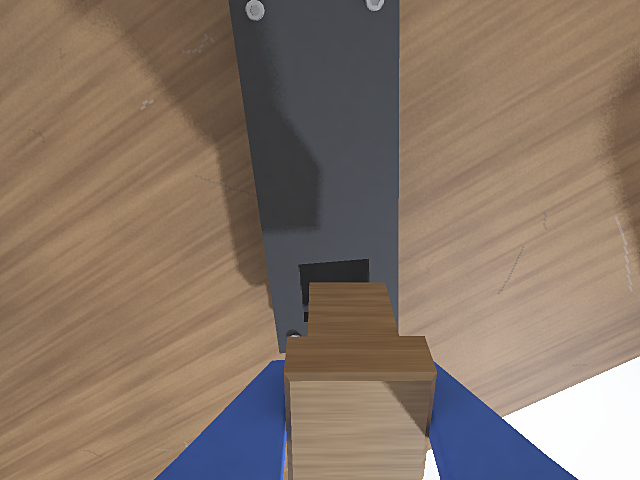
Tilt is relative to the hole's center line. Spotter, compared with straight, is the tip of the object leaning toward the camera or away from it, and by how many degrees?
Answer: Away from the camera, 3°
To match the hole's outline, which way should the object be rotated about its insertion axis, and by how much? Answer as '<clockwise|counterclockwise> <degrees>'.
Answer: counterclockwise 4
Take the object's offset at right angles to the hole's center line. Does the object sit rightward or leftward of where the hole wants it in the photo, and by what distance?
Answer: Rightward, 2 mm
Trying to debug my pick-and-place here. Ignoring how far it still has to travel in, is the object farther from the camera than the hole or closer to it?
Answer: Closer
